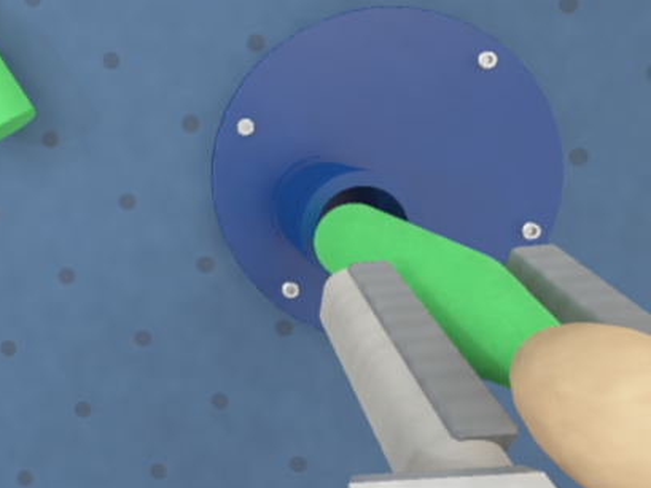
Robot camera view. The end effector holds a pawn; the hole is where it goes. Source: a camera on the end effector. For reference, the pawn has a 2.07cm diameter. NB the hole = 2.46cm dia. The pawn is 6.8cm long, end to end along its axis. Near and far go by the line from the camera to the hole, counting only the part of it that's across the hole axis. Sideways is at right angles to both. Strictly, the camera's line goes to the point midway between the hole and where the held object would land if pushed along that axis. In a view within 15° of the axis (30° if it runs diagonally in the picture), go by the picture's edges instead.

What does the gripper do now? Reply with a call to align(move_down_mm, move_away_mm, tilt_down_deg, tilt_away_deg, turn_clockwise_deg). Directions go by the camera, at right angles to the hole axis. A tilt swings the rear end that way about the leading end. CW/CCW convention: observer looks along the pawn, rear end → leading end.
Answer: align(-4.0, 1.3, 0, 0, 0)

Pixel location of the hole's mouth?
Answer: (362, 229)

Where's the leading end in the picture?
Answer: (352, 241)

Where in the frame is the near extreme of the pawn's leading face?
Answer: (321, 222)

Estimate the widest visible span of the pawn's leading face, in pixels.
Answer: 75 px

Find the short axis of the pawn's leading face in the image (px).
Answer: 71 px

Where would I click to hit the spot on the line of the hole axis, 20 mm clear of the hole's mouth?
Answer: (412, 257)

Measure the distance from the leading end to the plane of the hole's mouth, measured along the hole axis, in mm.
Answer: 1.2 mm

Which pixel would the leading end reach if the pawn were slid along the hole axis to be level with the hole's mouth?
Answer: (350, 239)

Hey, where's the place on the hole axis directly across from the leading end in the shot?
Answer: (365, 231)

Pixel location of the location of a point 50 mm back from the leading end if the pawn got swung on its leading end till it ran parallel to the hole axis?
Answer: (547, 364)
